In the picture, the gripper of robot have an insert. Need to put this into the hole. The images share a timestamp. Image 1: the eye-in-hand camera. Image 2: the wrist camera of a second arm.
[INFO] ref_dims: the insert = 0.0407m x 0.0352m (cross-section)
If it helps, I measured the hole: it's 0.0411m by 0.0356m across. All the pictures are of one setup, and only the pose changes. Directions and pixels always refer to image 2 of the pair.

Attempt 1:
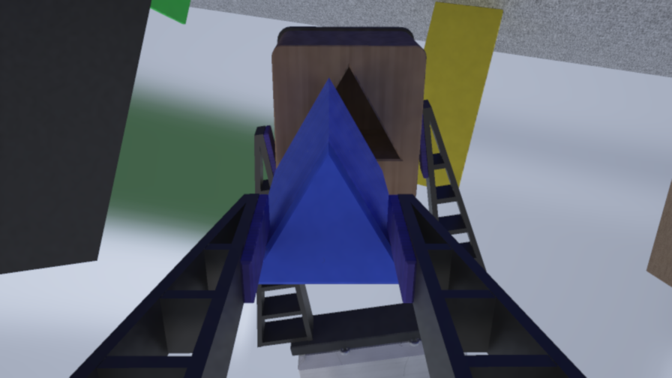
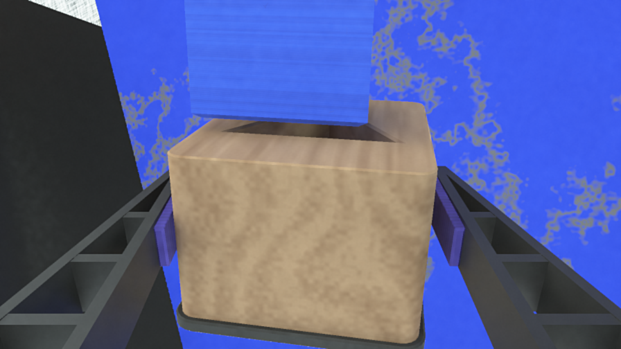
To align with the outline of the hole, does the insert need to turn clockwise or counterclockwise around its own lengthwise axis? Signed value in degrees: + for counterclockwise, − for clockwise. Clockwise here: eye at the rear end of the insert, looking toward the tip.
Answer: 0
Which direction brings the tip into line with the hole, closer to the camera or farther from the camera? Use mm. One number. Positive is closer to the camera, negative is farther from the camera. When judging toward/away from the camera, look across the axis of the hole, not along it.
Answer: -1.6
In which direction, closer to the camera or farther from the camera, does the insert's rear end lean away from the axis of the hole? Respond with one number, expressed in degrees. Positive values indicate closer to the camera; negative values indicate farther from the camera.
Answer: -2
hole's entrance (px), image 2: (318, 123)
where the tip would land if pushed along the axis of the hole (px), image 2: (287, 124)
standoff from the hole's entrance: 3.0 mm

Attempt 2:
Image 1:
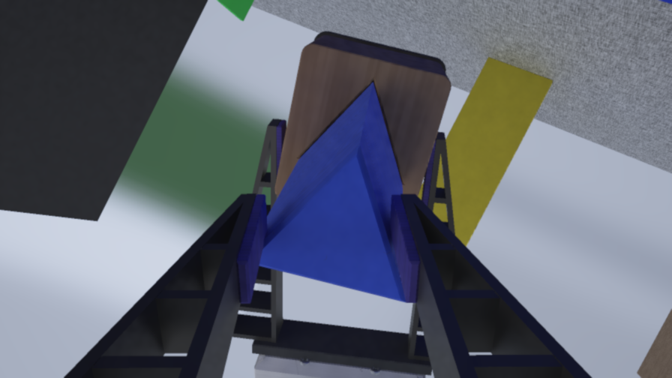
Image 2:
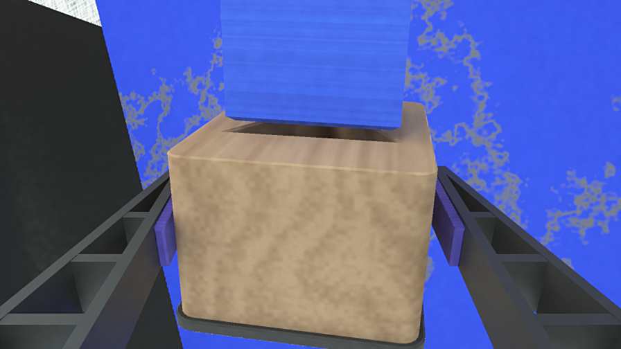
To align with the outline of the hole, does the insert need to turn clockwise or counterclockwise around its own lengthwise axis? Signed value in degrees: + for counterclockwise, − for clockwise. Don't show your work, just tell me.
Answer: 0
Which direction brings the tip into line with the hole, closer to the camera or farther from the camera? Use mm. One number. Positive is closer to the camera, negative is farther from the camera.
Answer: 0.1
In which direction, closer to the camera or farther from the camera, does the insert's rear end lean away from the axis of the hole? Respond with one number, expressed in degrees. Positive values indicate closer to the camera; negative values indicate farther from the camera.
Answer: 0
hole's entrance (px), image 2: (318, 123)
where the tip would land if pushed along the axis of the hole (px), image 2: (318, 123)
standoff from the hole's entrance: 2.3 mm

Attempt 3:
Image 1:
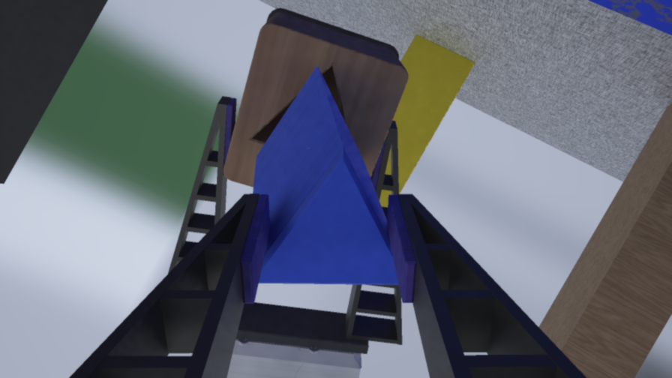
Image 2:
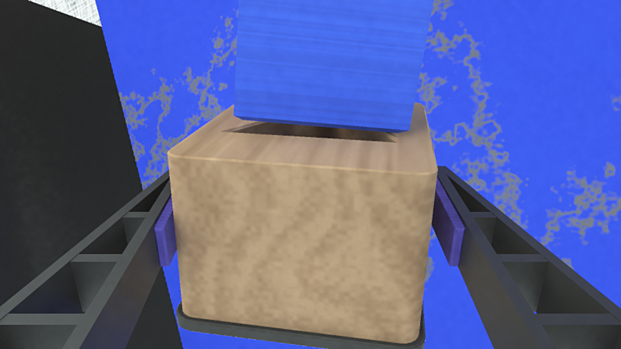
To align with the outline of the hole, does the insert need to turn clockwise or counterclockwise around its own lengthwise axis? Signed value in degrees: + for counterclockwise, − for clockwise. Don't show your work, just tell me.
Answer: -13
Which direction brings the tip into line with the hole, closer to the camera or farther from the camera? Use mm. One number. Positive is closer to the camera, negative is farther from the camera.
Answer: 0.1
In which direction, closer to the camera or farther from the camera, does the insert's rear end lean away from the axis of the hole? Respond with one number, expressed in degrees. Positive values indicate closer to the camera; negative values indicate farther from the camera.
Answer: 1
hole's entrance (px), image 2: (318, 123)
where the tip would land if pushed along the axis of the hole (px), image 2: (318, 123)
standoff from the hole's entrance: 2.3 mm

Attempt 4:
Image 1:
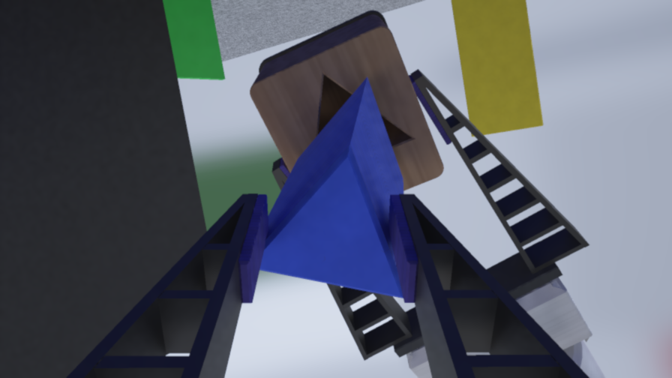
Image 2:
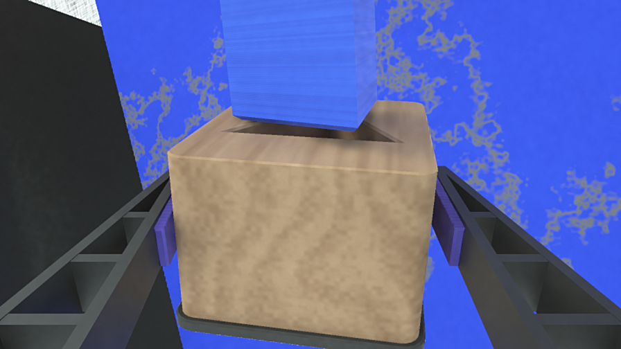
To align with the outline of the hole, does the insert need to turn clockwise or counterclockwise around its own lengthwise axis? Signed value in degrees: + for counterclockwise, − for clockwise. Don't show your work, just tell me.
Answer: 33
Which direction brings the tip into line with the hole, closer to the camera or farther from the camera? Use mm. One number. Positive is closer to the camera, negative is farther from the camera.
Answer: -2.6
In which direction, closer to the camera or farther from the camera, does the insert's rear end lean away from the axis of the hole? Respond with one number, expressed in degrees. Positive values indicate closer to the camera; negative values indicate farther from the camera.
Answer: -5
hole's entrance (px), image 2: (318, 123)
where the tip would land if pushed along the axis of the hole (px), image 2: (321, 126)
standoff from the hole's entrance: 2.2 mm

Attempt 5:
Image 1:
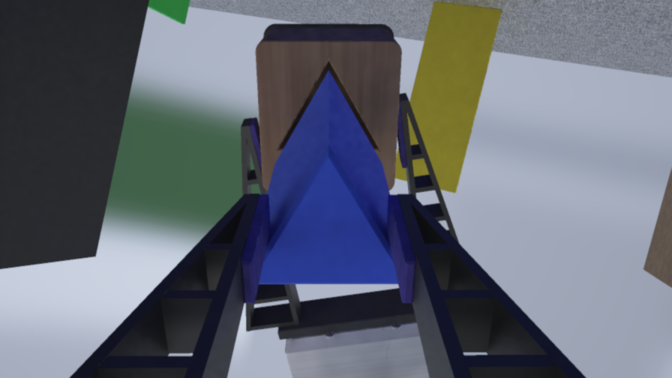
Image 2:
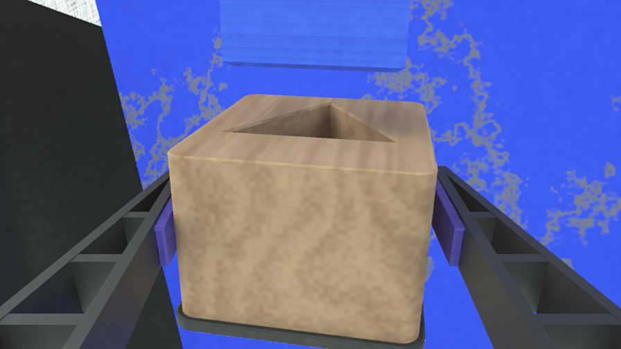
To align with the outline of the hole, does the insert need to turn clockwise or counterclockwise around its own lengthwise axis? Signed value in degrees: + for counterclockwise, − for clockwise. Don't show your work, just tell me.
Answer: 0
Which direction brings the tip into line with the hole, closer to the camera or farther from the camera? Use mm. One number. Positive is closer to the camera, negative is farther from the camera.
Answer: 0.0
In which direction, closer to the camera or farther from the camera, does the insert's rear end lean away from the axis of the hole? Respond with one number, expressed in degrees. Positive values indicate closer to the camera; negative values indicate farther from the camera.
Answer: 0
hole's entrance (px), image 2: (318, 123)
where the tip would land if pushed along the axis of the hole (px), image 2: (318, 123)
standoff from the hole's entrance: 15.2 mm
